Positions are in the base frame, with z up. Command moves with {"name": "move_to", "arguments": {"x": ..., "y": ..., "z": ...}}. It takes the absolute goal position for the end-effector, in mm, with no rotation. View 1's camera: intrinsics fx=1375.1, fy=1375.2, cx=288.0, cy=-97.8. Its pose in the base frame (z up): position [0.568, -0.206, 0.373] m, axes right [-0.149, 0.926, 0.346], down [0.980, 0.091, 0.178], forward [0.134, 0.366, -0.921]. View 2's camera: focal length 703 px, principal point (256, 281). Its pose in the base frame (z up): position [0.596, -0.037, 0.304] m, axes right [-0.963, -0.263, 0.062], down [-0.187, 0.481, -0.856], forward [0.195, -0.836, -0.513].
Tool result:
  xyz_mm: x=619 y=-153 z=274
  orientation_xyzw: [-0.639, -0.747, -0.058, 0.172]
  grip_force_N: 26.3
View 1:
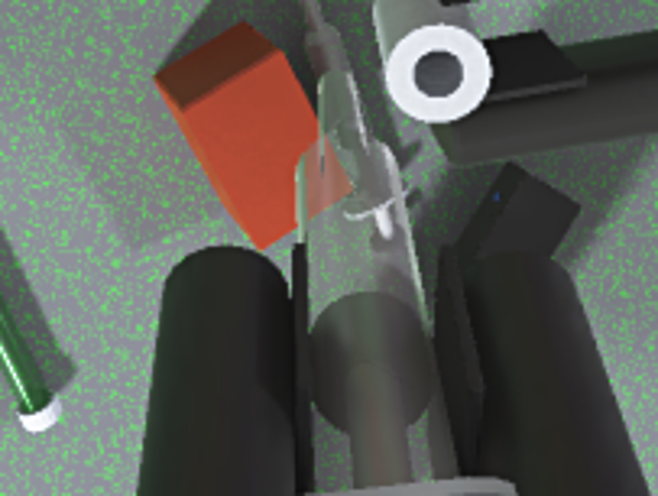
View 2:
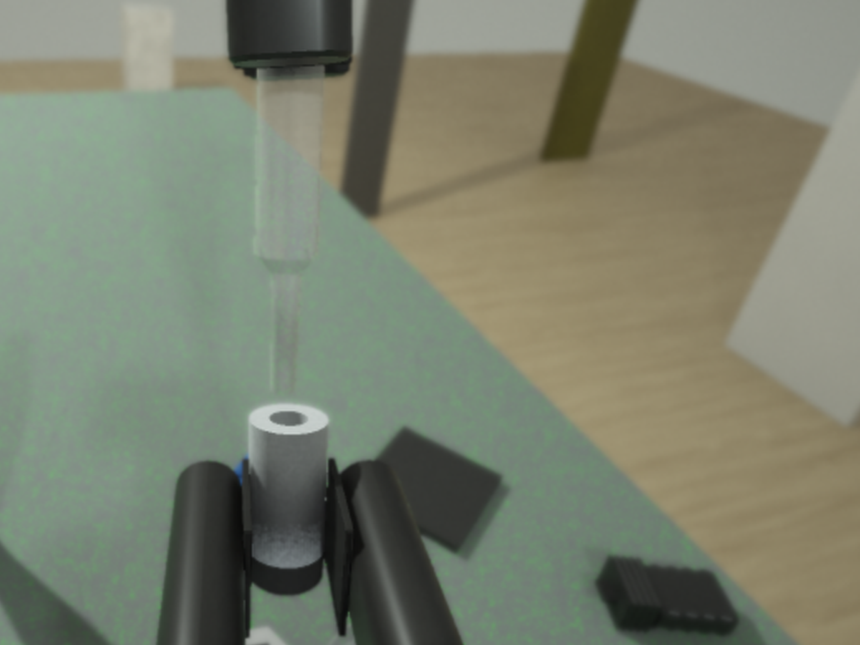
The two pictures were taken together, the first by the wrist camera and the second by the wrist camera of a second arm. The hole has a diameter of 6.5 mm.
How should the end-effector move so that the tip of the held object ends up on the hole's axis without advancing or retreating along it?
{"name": "move_to", "arguments": {"x": 616, "y": -141, "z": 278}}
